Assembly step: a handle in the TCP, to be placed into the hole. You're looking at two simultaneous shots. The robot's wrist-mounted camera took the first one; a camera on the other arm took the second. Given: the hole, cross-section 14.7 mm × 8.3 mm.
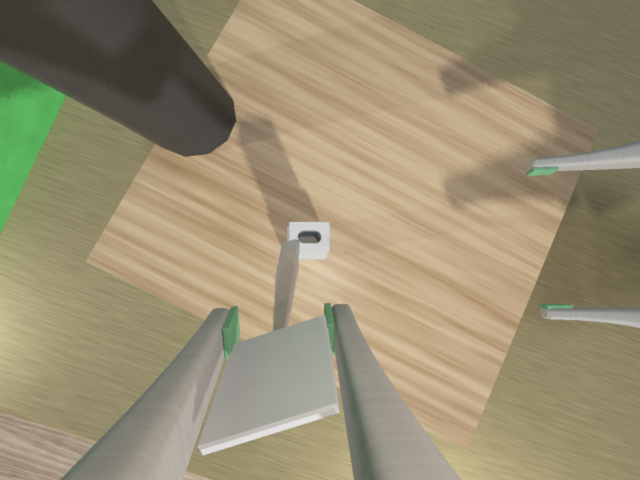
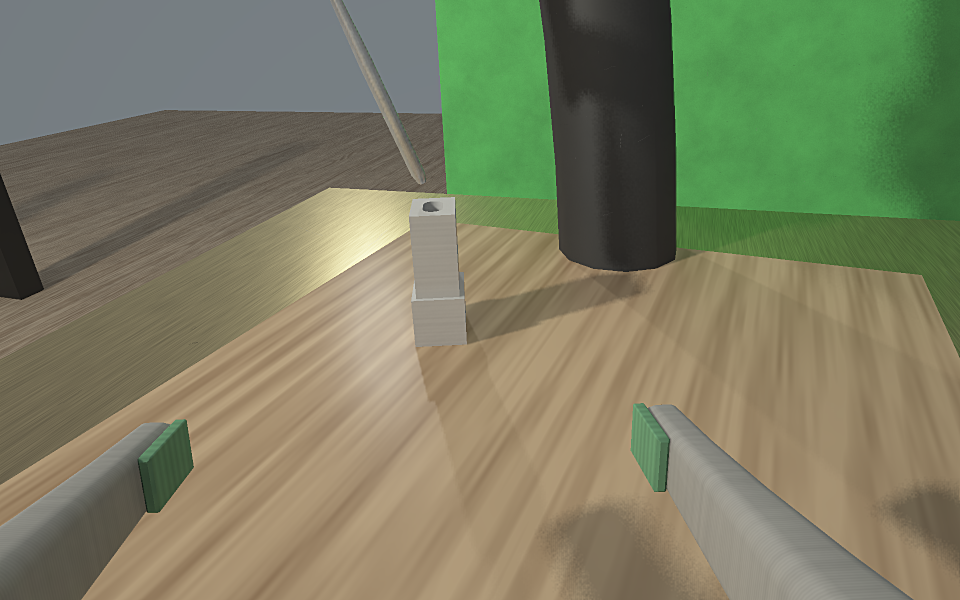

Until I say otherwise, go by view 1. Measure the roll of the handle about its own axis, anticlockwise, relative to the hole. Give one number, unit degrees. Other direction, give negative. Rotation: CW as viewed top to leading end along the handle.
20

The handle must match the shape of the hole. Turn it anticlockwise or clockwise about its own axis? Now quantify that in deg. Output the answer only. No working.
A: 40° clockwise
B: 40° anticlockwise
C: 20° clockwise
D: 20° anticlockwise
C
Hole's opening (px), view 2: (432, 206)
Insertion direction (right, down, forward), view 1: [-0.08, 0.10, 0.99]
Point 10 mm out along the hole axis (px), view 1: (310, 234)
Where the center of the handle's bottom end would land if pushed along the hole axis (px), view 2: (423, 198)
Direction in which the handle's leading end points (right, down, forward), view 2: [0.39, 0.83, 0.39]
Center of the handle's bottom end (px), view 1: (290, 242)

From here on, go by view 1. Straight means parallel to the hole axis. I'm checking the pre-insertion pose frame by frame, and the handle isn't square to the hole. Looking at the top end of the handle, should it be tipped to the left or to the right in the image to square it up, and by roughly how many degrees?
To the right, about 2°

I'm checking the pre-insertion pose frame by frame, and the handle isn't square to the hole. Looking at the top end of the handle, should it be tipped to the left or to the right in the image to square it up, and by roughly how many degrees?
To the right, about 2°
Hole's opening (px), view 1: (309, 236)
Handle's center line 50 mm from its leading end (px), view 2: (367, 66)

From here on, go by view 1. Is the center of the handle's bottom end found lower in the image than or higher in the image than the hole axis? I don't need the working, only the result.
Lower
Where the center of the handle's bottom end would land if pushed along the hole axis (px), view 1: (290, 243)
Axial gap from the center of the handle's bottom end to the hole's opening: 7 mm

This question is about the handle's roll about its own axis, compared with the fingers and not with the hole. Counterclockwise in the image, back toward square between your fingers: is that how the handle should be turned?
No

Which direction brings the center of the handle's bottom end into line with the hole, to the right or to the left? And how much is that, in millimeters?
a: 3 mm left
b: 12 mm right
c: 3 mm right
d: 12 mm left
b

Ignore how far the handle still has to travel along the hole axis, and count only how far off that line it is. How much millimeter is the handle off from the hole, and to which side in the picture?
12 mm to the left
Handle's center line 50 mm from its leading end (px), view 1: (287, 272)
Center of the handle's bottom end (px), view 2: (422, 182)

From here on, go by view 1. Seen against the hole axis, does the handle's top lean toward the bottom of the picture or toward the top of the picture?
Down
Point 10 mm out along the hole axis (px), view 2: (431, 182)

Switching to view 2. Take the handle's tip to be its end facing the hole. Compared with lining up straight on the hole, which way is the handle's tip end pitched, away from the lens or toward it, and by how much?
Toward the lens, 3°
